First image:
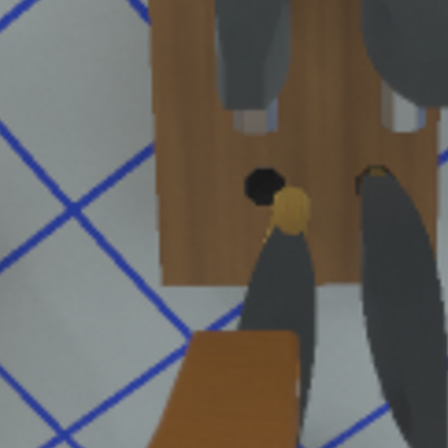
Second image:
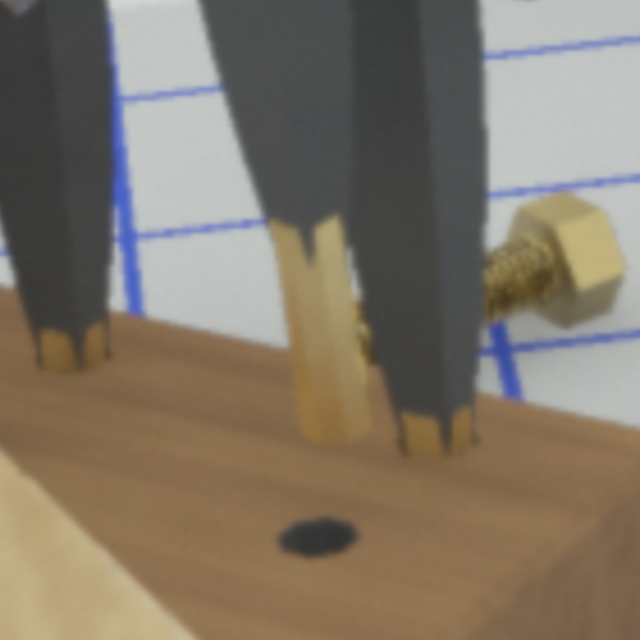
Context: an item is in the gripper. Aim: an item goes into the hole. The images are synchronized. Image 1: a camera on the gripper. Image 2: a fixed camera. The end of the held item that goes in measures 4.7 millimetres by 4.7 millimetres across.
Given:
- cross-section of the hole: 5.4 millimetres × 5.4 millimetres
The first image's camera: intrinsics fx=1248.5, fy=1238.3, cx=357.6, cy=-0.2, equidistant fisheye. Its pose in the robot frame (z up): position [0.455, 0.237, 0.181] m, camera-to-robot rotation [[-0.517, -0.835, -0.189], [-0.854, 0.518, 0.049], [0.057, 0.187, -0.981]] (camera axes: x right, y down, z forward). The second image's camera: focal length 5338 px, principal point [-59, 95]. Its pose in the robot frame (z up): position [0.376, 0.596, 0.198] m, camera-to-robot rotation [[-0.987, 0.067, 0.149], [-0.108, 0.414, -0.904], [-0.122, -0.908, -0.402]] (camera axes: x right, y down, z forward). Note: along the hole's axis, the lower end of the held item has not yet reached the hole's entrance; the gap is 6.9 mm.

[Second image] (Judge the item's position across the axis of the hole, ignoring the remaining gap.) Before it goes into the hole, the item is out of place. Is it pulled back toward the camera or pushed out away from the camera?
Pushed out
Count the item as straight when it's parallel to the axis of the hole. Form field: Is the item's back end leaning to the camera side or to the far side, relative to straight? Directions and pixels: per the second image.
The back end leans 3° to the camera side.
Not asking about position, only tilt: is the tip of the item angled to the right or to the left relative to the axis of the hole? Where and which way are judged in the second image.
Right
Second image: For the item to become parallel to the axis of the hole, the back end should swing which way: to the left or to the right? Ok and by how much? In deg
Right, 2 degrees
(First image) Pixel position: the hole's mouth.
[264, 186]
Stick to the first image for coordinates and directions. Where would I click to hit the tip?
[291, 202]
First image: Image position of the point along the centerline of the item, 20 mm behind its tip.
[282, 259]
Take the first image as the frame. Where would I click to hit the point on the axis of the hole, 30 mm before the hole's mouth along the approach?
[261, 271]
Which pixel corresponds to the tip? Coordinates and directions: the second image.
[336, 428]
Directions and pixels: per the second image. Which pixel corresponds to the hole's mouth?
[318, 537]
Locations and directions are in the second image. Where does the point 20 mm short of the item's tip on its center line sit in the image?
[299, 176]
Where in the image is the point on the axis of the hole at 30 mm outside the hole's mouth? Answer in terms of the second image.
[276, 149]
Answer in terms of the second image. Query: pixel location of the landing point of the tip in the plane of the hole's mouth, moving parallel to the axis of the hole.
[345, 514]
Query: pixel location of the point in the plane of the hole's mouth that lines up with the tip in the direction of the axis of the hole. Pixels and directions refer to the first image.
[290, 186]
